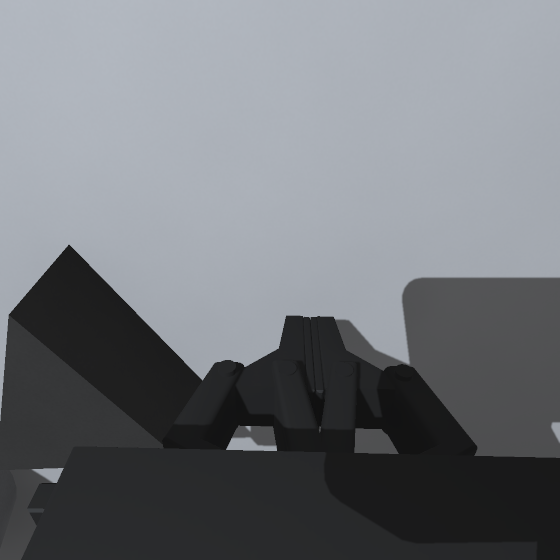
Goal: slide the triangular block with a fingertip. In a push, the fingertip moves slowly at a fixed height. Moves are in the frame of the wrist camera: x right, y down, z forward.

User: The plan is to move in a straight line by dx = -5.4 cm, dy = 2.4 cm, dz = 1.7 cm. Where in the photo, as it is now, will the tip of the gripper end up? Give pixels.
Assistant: (152, 397)

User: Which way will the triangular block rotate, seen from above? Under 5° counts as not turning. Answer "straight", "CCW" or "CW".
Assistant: CW
